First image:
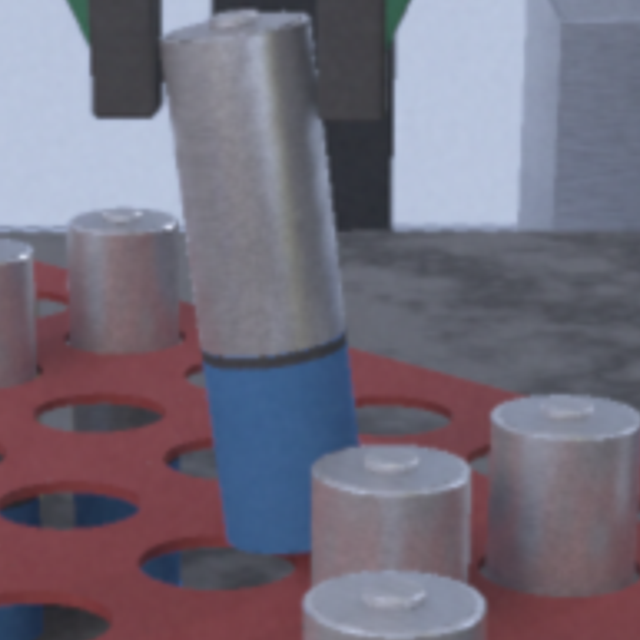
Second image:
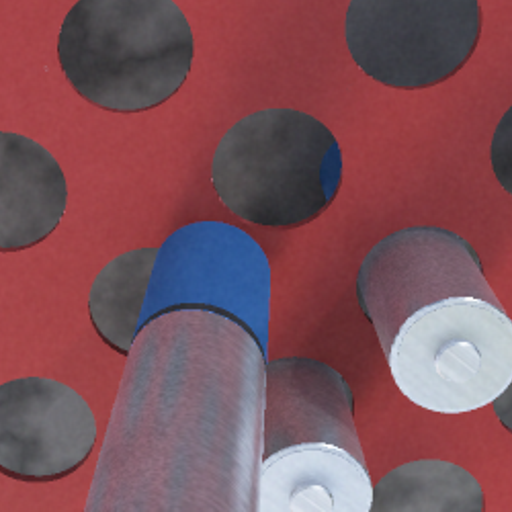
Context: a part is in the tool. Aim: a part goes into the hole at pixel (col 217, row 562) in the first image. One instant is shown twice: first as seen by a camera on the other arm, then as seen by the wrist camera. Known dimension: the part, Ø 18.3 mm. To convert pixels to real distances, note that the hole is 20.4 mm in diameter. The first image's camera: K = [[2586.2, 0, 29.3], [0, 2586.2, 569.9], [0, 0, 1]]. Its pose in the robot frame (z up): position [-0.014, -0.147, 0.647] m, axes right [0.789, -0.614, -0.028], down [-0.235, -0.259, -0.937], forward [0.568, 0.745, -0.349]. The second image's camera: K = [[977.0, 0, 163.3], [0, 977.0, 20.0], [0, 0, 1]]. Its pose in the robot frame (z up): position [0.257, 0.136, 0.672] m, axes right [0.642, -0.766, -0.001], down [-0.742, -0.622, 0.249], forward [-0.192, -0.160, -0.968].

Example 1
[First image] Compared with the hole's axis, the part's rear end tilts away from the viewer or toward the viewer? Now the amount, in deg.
1° away
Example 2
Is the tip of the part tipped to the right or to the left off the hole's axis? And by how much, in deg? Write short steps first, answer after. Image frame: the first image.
Tip at (297, 531)
50 mm back along its center line: (249, 148)
If it were straight, that would be at (301, 145)
The difference has a component of 51.7 px to the left
At about 8.21 px/mm, that's 51.7 / 8.21 = 6.3 mm
Its rear end leans asin(6.3 / 50) = 7° that way, so its tip points to the right
Final answer: 7° right
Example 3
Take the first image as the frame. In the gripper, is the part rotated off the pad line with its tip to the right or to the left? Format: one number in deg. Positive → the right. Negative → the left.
7
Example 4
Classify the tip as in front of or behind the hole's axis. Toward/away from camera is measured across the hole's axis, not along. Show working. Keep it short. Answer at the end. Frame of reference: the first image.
The first image: tip at (297, 531), hole at (217, 562)
The second image: tip at (211, 273), hole at (151, 305)
Let g be the gap along the axis, d the offset away from the first image's camera, and s the offset to the right in the first image
s ≈ 10.2 mm
In the first image it looks 3.9 mm out along the axis: 0.94 g + 0.35 d - 0.01 s = 3.9
In the second image it looks -4.9 mm out along the axis: 0.51 g - 0.85 d - 0.13 s = -4.9
Solving: g = 2.2 mm, d = 5.5 mm
Final answer: behind
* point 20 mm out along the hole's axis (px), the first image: (216, 411)
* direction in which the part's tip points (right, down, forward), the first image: [0.15, 0.94, 0.32]
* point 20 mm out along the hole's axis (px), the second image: (149, 381)
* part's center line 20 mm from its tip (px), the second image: (200, 346)
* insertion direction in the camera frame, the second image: [0.00, -0.25, 0.97]
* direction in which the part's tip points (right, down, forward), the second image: [0.13, -0.24, 0.96]
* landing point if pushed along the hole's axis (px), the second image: (211, 267)
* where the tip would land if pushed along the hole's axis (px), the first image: (297, 547)
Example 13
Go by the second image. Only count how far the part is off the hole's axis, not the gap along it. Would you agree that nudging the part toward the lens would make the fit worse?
Yes
